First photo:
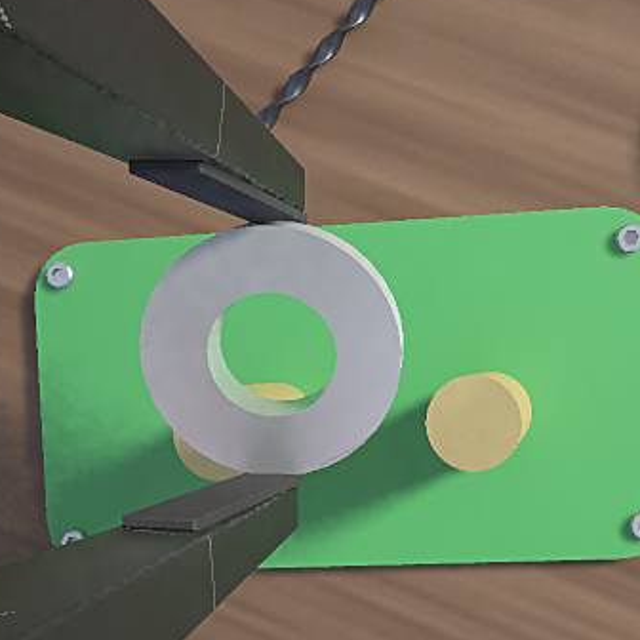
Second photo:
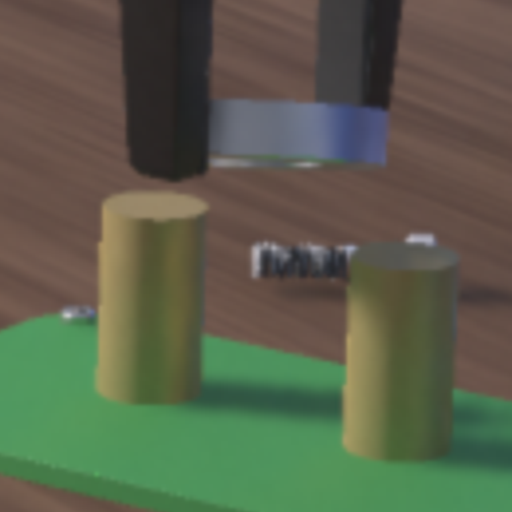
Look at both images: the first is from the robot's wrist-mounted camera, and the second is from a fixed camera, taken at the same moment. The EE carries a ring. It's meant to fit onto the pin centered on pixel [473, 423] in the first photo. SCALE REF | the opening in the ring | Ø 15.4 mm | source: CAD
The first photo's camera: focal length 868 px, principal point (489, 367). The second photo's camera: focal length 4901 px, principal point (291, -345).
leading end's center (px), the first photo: (281, 342)
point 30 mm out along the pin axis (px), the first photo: (438, 445)
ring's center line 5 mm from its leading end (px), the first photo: (274, 352)
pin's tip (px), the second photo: (155, 205)
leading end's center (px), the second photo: (258, 163)
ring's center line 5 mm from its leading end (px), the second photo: (260, 122)
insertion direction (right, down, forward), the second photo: [-0.04, 0.99, 0.15]
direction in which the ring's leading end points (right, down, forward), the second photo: [-0.04, 0.99, -0.15]
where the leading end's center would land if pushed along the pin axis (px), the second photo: (255, 256)
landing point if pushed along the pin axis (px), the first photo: (309, 344)
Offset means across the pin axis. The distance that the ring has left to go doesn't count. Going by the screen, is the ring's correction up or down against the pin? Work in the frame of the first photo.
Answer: The correction is down on the screen.
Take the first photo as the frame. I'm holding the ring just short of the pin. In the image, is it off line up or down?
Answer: up
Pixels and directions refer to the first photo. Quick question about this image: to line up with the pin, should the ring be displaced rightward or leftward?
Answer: It should be displaced rightward.
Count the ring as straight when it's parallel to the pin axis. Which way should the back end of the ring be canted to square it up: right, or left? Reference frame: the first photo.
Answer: It should be canted left.
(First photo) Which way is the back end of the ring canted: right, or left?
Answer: It's canted right.
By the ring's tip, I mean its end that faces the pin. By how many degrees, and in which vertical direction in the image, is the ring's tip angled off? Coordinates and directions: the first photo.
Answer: 14° up
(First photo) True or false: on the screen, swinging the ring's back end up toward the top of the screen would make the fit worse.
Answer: False
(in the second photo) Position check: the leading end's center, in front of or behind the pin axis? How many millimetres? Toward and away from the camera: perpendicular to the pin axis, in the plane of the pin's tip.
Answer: in front, 22.4 mm
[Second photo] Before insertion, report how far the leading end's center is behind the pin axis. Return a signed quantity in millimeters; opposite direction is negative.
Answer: -22.4
